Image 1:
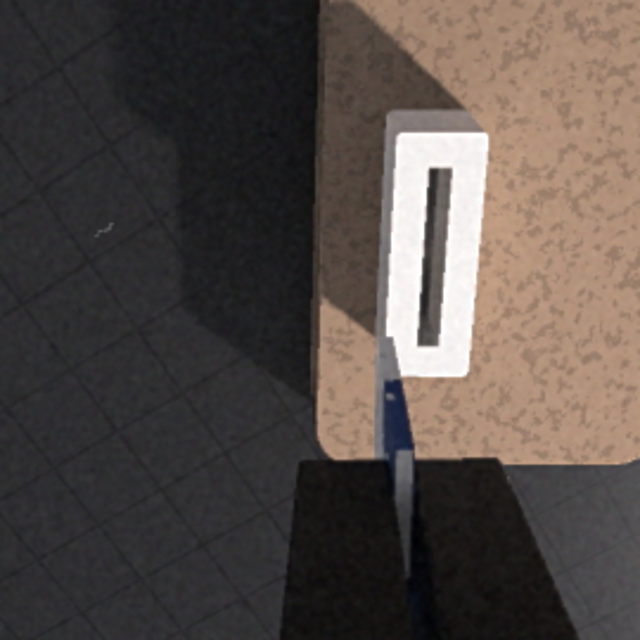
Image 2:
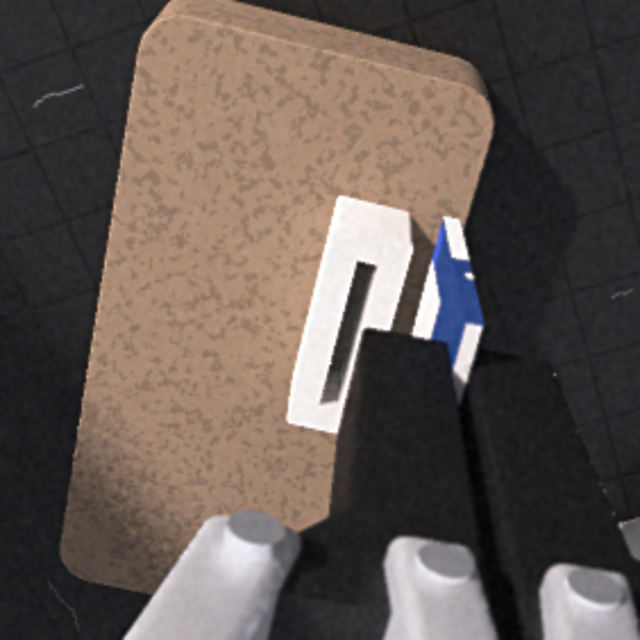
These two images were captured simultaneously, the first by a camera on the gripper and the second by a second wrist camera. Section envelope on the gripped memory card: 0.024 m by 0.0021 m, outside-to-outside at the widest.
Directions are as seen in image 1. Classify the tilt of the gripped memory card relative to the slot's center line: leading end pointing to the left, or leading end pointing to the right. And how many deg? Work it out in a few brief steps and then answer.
Leading end at [382, 423]
10 mm back along its center line: [387, 458]
If it were straight, that would be at [390, 458]
The difference has a component of 2.5 px to the left
At about 8.18 px/mm, that's 2.5 / 8.18 = 0.3 mm
Its rear end leans asin(0.3 / 10) = 2° that way, so its leading end points to the right
=> 2° right
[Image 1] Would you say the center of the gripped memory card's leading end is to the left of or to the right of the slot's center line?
Left
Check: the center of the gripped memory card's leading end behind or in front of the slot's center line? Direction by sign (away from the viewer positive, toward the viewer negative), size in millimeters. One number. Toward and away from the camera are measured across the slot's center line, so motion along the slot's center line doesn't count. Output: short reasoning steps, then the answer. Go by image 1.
Image 1: leading end at [382, 423], slot at [434, 260]
Image 2: leading end at [429, 300], slot at [347, 337]
Let g be the gap along the axis, d the offset away from image 1's camera, and s the offset to the right in image 1
s ≈ -12.8 mm
In image 1 it looks 16.4 mm out along the axis: 0.33 g + 0.94 d + 0.1 s = 16.4
In image 2 it looks -5.6 mm out along the axis: 0.43 g - 0.89 d + 0.14 s = -5.6
Solving: g = 17.4 mm, d = 12.7 mm
=> 12.7
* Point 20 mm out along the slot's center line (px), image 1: [455, 310]
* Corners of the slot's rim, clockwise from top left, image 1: [428, 166], [453, 166], [439, 347], [416, 347]
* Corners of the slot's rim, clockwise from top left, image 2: [357, 260], [378, 265], [338, 409], [318, 405]
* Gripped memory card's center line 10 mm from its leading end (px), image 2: [434, 332]
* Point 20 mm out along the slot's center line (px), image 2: [343, 400]
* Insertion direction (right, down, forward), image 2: [0.04, -0.48, 0.88]
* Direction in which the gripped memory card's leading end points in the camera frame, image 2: [0.00, -0.49, 0.87]
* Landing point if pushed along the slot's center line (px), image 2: [425, 252]
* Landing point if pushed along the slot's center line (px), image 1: [371, 372]
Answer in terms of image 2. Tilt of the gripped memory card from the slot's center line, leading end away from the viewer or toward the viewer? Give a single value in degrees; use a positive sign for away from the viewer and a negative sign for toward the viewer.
0
